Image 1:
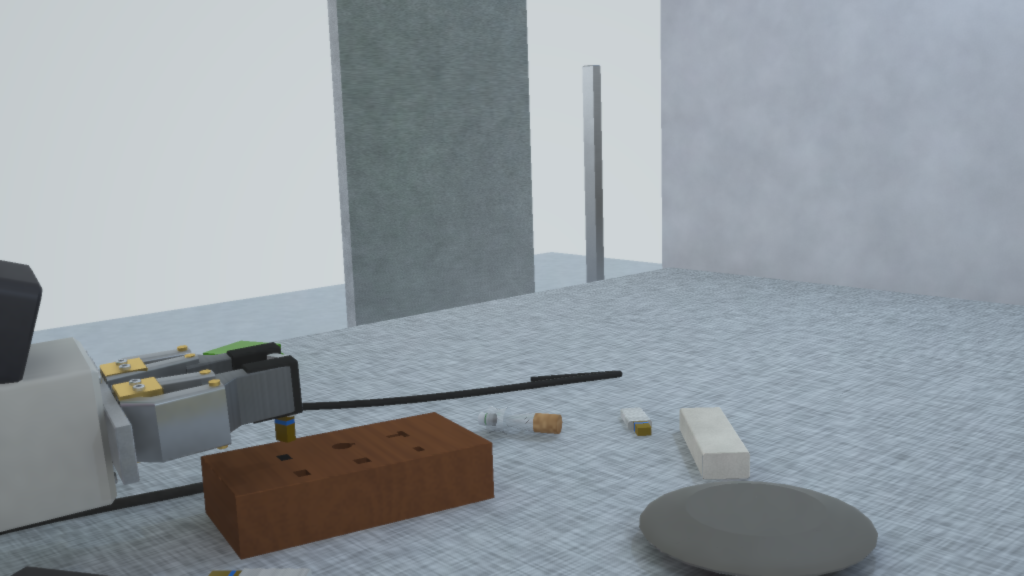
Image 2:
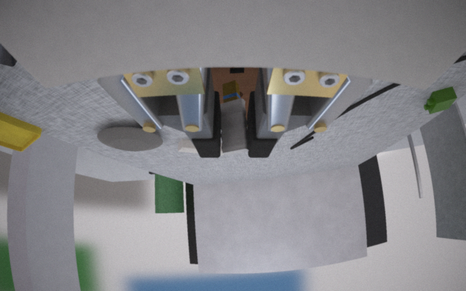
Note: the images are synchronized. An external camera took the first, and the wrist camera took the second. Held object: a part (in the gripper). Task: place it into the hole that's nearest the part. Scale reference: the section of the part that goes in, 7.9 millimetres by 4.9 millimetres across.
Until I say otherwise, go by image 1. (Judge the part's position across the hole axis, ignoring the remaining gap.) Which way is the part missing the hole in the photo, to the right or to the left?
It's missing it to the right.

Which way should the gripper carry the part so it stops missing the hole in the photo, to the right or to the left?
It should carry it to the left.

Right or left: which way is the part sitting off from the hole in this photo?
right

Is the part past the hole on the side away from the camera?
No

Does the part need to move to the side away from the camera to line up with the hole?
Yes
